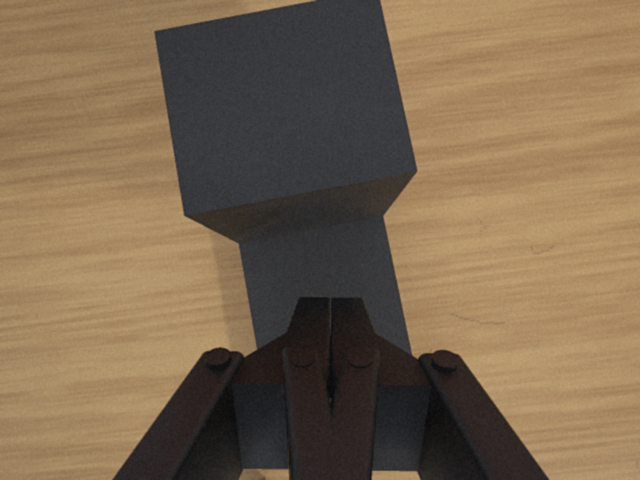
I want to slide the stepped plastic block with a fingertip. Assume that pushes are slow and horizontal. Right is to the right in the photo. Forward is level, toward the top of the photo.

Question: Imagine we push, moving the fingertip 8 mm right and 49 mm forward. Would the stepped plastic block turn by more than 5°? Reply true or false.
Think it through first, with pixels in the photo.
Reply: The push goes from [330, 337] to [363, 136].
In the photo, it goes mostly up.
The center of mass is at [301, 183]. Projected to the push's height, it's at [295, 157].
The push's line passes right of the center of mass.
Pushing up, right of the center of mass, turns it counterclockwise.
Answer: true

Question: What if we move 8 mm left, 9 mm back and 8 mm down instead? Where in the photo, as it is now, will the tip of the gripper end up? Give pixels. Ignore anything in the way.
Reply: [297, 372]

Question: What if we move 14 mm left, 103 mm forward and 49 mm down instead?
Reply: [290, 36]

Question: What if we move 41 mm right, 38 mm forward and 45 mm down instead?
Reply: [451, 210]

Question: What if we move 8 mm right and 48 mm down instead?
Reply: [353, 323]

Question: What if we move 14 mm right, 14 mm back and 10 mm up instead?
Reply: [395, 412]

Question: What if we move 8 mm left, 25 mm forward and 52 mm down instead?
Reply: [305, 251]

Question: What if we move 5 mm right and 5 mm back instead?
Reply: [351, 360]

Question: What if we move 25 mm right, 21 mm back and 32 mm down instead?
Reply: [414, 399]
